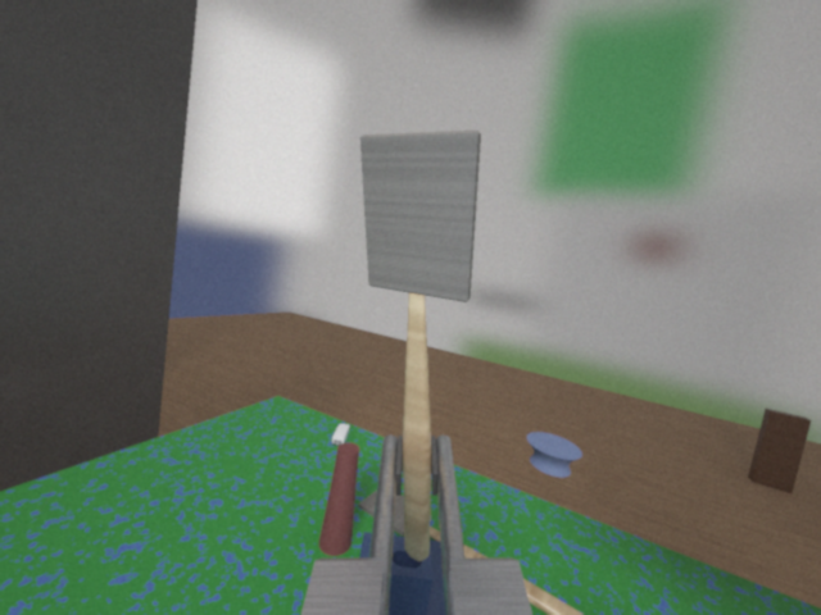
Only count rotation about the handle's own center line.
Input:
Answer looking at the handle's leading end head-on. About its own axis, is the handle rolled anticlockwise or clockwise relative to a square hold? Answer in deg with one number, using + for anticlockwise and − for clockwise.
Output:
25

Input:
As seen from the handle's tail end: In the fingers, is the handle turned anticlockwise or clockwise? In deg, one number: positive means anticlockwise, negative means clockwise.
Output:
-25

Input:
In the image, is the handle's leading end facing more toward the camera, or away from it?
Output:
away

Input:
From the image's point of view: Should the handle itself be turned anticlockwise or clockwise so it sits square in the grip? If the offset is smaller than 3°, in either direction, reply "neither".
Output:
anticlockwise

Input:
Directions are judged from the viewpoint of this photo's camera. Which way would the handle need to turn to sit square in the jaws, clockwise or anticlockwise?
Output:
anticlockwise
